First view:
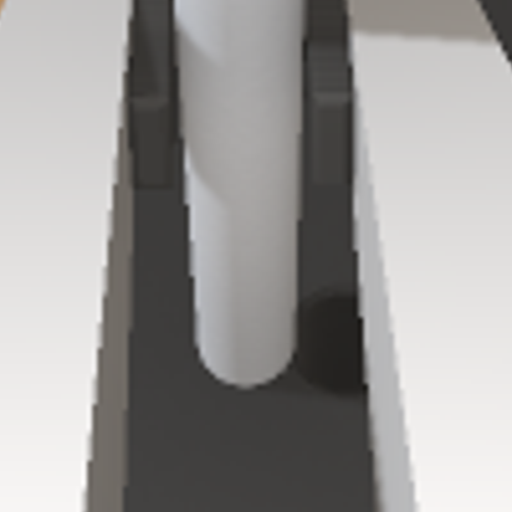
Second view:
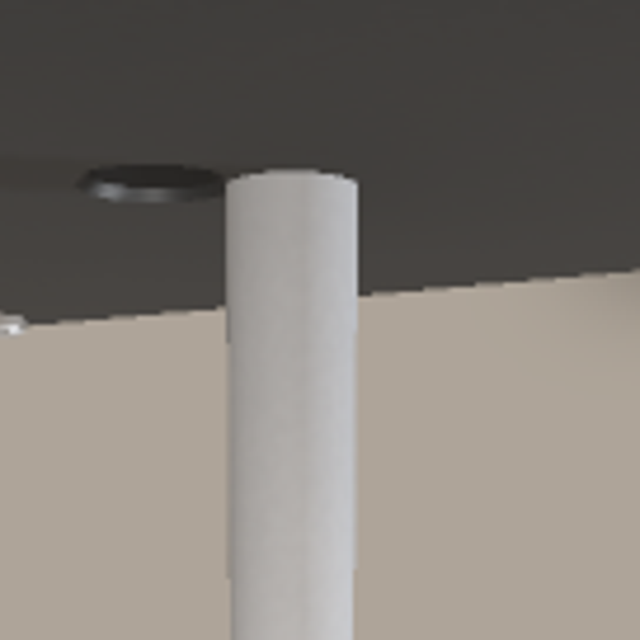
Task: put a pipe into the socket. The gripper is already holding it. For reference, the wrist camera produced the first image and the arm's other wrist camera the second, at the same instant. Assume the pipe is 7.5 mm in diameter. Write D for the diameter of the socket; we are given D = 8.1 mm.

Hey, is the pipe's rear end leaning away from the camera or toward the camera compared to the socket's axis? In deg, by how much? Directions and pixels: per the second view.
0 degrees

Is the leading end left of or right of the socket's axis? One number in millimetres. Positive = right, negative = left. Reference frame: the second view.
7.8

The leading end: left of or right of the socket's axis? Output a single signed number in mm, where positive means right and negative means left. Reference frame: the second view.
7.8

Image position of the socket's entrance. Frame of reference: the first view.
(346, 339)

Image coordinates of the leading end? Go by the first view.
(246, 339)

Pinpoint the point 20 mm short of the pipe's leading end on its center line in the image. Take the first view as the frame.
(244, 233)

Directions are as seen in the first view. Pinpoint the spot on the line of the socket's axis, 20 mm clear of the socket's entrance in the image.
(355, 233)

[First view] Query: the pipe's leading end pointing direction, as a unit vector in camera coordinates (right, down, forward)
[0.00, 0.53, 0.85]

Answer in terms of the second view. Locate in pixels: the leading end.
(291, 187)

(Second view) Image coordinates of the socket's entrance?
(154, 184)

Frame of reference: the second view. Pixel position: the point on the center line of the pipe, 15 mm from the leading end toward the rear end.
(291, 466)

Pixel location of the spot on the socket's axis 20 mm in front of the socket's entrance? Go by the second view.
(162, 551)

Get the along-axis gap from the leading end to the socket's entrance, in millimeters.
0.1 mm

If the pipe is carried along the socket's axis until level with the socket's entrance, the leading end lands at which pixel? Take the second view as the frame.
(291, 184)

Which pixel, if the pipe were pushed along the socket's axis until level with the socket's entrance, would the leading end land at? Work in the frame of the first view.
(246, 340)
